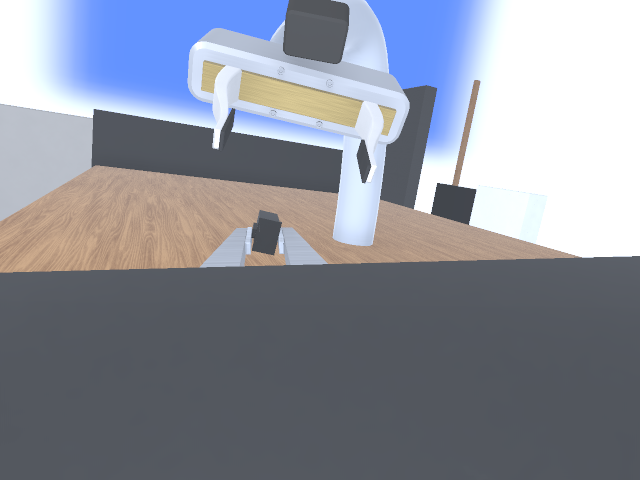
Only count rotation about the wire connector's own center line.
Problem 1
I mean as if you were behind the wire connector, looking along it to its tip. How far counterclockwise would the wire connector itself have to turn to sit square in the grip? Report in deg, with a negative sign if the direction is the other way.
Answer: 14

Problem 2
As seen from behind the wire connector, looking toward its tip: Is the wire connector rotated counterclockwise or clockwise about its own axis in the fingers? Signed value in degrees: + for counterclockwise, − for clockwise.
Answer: -14

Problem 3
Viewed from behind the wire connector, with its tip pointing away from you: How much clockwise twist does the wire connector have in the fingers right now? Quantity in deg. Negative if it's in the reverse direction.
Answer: 14

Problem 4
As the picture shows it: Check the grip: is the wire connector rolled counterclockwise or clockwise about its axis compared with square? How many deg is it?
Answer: clockwise, 14 degrees
